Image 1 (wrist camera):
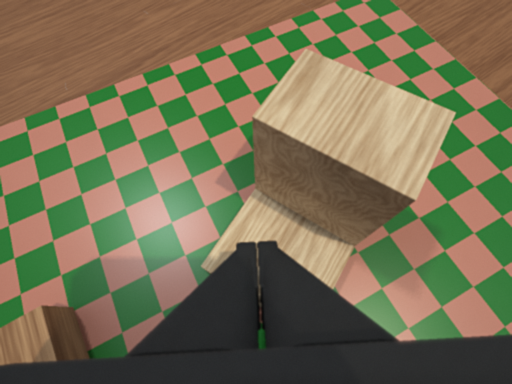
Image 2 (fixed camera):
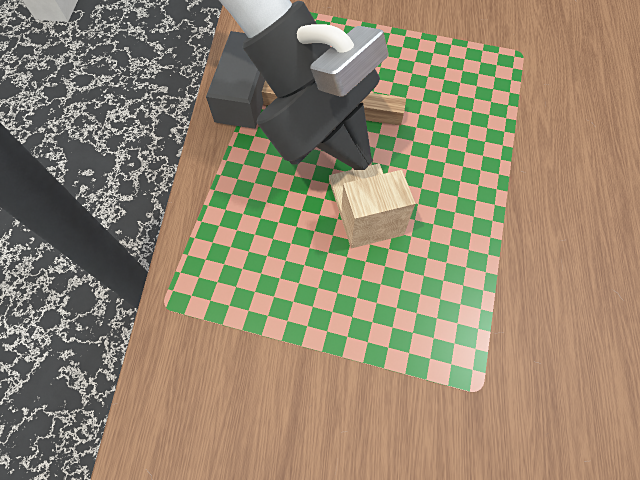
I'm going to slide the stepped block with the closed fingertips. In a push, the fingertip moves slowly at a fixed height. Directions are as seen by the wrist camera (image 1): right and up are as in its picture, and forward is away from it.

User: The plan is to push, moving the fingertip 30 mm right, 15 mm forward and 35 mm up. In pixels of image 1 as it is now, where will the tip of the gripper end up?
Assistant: [324, 173]

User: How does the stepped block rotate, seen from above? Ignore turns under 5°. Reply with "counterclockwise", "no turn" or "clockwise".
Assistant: no turn

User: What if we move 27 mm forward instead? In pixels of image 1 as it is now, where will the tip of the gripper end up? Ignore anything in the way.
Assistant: [257, 247]

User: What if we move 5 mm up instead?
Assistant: [257, 247]
